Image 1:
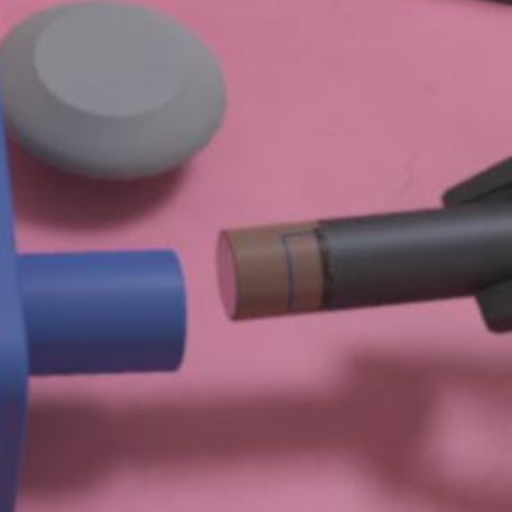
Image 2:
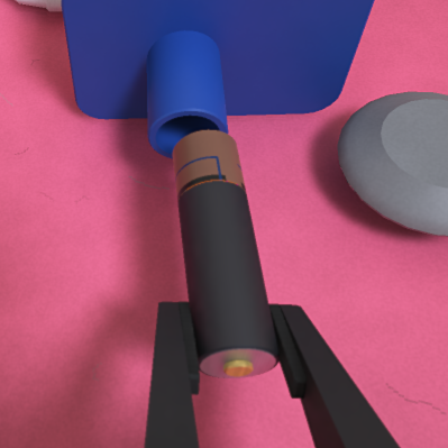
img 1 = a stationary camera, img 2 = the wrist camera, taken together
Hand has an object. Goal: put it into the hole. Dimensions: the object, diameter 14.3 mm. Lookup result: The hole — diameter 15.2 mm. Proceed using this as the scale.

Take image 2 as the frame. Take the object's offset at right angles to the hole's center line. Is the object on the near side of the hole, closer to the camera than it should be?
Yes
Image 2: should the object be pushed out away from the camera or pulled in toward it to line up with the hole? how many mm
pushed out away from the camera, 3.8 mm
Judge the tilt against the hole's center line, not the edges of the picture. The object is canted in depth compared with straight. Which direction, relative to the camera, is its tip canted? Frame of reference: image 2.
Away from the camera
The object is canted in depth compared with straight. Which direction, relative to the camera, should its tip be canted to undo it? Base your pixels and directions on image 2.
Toward the camera
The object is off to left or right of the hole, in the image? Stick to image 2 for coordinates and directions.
Right
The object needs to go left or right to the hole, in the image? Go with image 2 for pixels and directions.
Left
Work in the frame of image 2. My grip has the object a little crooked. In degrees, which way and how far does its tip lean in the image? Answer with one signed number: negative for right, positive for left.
3.0°
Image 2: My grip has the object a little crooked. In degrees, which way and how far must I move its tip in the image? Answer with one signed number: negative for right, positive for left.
-3.0°
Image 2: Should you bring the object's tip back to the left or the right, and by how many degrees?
The right, 3.0°
